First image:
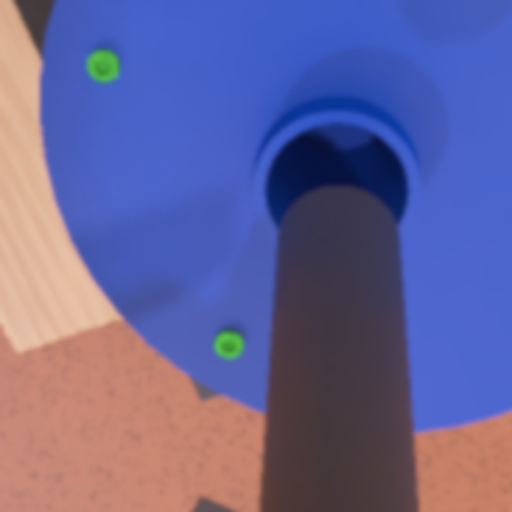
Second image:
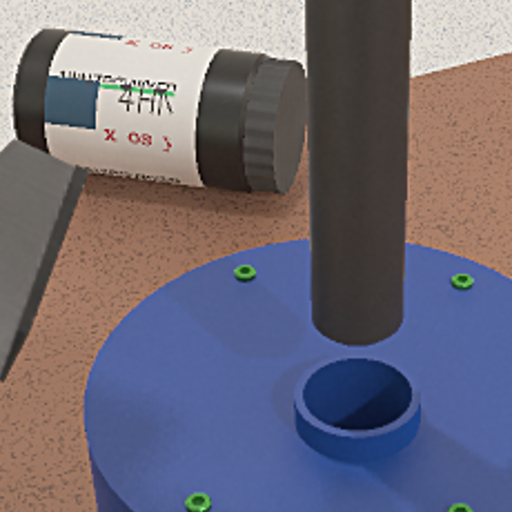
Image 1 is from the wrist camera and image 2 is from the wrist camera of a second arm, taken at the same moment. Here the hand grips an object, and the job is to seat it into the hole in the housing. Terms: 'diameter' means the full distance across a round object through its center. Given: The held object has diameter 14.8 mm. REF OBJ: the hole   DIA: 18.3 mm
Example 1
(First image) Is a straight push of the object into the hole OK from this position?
Yes. It's lined up and straight, so push it straight in.
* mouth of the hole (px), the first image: (336, 192)
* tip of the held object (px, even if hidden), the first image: (338, 238)
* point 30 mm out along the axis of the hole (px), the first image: (337, 295)
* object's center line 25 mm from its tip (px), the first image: (338, 333)
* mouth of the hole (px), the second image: (357, 393)
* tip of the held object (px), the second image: (357, 323)
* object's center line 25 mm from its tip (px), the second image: (357, 194)
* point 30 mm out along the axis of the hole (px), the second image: (358, 247)
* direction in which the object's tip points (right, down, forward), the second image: [-0.02, 0.78, 0.62]
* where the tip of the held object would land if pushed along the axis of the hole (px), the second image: (357, 392)
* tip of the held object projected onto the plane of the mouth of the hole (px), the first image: (338, 190)
